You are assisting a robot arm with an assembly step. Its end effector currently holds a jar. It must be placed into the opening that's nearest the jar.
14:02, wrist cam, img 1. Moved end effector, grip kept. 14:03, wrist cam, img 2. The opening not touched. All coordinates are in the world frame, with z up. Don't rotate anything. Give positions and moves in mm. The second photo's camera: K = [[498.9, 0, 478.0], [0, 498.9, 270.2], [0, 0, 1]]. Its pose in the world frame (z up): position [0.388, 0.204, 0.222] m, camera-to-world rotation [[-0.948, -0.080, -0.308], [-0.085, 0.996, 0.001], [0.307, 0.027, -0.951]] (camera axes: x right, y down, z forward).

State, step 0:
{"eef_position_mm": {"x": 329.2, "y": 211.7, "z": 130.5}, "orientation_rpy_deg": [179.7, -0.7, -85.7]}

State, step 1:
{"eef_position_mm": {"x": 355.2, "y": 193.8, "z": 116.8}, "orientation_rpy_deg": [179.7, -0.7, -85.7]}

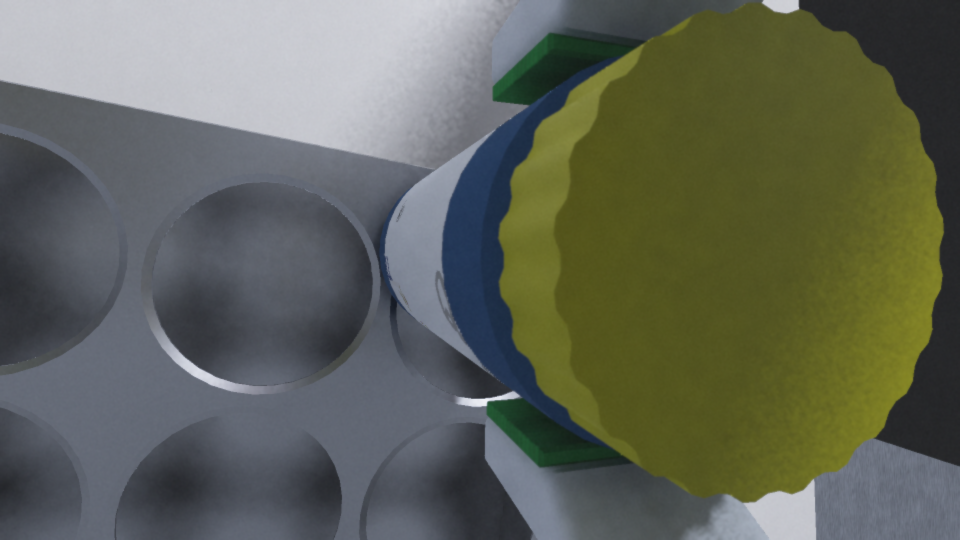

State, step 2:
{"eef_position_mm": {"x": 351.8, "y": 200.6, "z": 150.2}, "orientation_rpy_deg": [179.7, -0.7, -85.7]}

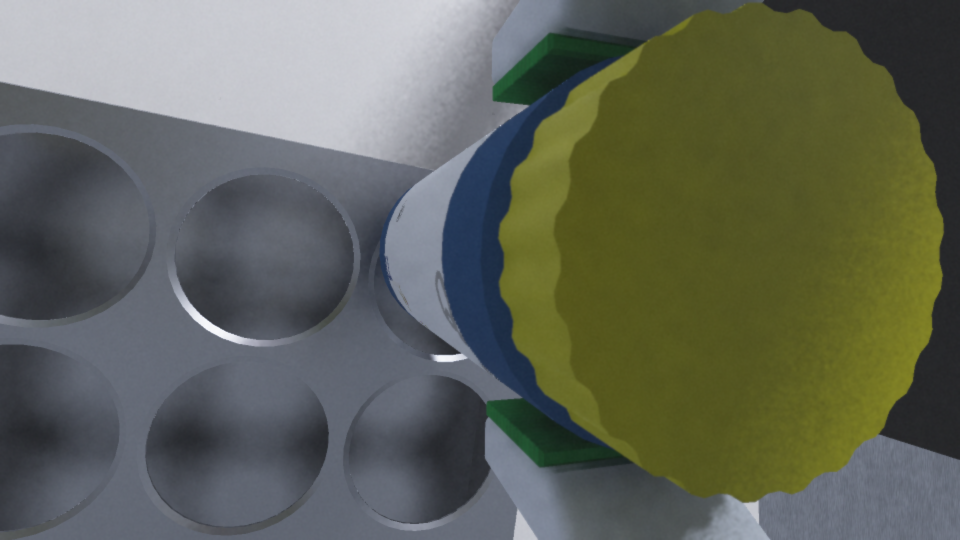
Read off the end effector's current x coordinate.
351.8

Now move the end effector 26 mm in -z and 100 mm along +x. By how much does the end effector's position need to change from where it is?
{"x": 100.0, "y": 0.0, "z": -26.0}
